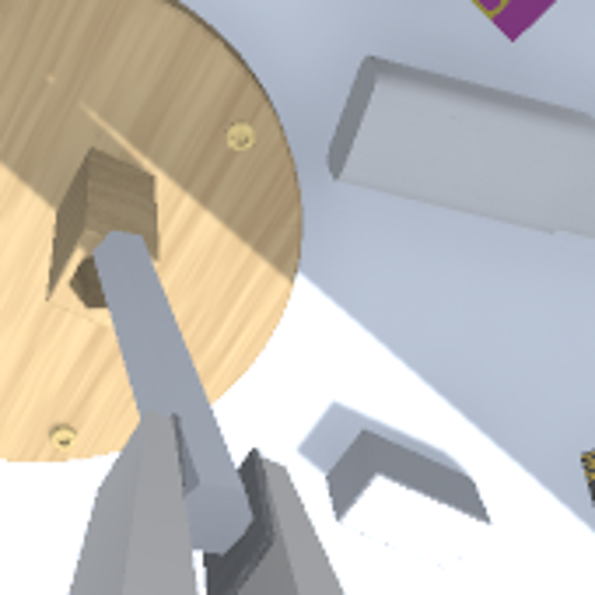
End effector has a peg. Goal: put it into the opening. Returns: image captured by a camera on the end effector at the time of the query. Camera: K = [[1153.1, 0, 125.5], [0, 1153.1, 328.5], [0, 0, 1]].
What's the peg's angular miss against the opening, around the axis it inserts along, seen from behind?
17 degrees clockwise
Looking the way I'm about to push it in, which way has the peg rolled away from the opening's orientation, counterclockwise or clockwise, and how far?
Clockwise, 17°.
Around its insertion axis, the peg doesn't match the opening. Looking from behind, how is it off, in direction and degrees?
Clockwise by 17°
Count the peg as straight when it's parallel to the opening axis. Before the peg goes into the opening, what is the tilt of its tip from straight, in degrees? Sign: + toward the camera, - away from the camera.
-5°
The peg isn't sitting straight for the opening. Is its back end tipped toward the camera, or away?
Toward
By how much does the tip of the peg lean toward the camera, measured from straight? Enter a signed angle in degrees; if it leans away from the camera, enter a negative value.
-5°
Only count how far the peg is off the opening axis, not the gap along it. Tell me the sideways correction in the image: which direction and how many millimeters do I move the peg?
Left, 3 mm
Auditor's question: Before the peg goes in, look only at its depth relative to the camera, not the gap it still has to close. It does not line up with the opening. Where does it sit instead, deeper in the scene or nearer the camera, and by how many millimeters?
Nearer the camera, 5 mm
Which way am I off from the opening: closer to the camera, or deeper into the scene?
Closer to the camera.
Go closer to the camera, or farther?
Farther.
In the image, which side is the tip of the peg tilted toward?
Left
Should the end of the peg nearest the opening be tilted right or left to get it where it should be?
right
